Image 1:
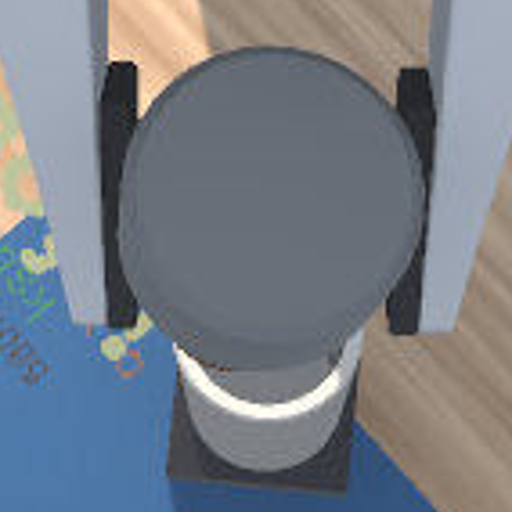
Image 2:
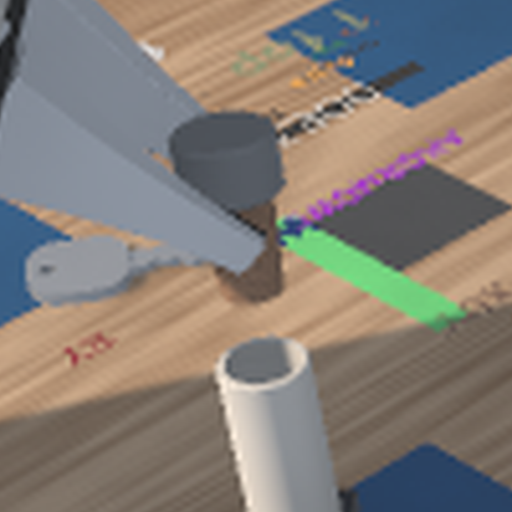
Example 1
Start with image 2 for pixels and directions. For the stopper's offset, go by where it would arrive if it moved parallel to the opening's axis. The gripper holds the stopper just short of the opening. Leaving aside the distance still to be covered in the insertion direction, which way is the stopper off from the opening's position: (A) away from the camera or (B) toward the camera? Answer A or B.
B
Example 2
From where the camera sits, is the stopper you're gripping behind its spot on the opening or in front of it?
In front
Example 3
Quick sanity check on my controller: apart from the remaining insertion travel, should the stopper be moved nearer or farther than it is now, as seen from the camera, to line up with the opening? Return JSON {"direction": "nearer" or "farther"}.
{"direction": "farther"}
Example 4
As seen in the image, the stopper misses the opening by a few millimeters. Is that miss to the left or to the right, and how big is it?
To the right, 1.1 mm
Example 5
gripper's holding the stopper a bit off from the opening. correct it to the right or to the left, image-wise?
to the left
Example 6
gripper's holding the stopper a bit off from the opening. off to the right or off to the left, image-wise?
to the right
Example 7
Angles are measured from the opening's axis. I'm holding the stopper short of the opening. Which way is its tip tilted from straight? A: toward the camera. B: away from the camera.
A
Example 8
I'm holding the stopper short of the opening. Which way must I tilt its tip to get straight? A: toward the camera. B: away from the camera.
B
